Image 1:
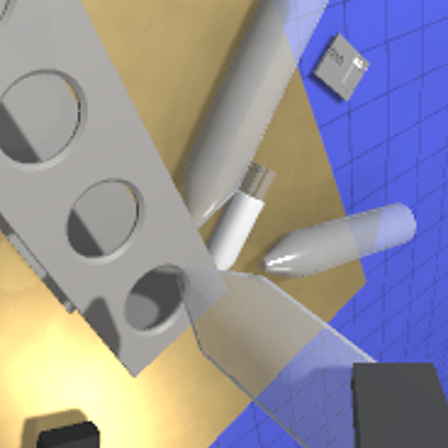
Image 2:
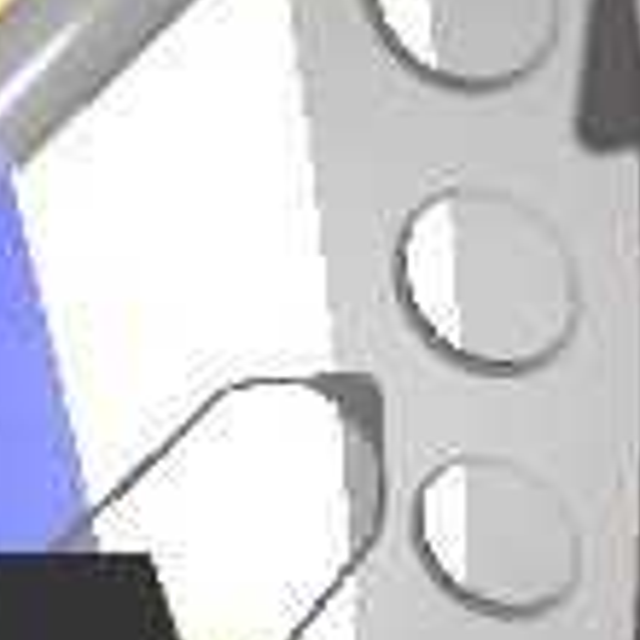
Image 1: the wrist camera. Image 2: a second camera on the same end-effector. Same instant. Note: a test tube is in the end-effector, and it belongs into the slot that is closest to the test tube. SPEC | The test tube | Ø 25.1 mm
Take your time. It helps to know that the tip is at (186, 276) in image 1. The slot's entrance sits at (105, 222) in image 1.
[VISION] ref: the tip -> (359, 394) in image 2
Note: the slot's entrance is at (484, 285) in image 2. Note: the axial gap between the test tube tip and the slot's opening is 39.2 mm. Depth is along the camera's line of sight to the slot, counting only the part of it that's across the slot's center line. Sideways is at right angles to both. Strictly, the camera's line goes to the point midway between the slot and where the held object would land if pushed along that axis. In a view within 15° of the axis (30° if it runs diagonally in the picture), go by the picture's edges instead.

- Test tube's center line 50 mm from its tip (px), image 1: (311, 380)
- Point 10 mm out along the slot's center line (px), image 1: (122, 235)
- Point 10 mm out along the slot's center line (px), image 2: (460, 313)
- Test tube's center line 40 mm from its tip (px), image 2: (212, 558)
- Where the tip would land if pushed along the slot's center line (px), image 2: (470, 273)
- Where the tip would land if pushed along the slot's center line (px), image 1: (113, 221)
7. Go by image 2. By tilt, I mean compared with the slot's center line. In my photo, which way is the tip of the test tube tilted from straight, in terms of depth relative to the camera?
Away from the camera
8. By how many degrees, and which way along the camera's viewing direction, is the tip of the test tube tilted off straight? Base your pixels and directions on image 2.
2° away from the camera
